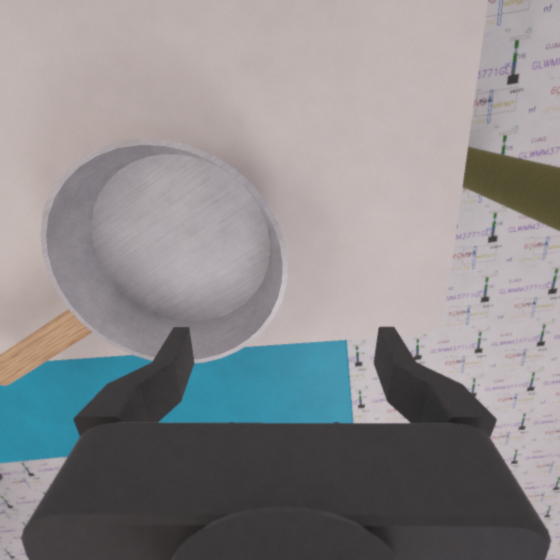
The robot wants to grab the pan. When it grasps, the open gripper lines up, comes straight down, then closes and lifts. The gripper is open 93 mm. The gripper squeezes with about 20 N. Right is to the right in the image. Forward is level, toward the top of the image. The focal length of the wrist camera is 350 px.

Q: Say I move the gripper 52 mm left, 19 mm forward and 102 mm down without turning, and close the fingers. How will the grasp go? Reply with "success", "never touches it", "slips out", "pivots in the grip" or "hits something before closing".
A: hits something before closing

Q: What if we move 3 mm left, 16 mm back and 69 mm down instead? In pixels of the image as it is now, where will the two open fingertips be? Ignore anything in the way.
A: (213, 304) and (345, 303)

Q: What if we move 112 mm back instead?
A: (211, 485) and (354, 485)

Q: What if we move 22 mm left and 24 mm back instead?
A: (156, 382) and (329, 382)

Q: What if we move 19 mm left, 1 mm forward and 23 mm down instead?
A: (168, 319) and (333, 319)
